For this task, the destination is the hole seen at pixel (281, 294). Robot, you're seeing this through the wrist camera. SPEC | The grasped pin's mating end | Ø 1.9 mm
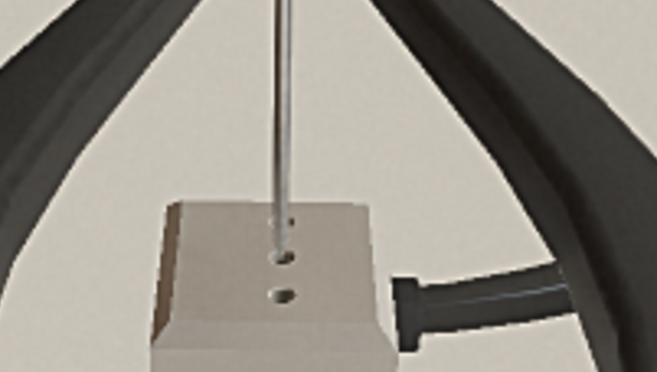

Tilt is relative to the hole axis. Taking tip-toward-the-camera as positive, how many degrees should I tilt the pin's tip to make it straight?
2 degrees

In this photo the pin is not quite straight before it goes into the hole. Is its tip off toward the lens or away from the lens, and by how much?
Away from the lens, 2°

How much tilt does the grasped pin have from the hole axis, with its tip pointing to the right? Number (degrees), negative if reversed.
0

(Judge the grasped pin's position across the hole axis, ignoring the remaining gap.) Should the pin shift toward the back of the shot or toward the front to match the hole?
Toward the front

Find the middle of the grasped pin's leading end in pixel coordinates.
(280, 259)

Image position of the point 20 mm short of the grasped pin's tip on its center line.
(282, 103)

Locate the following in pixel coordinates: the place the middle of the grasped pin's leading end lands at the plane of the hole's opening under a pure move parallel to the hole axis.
(280, 280)

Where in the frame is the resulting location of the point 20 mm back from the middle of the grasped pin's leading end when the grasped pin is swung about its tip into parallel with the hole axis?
(282, 100)
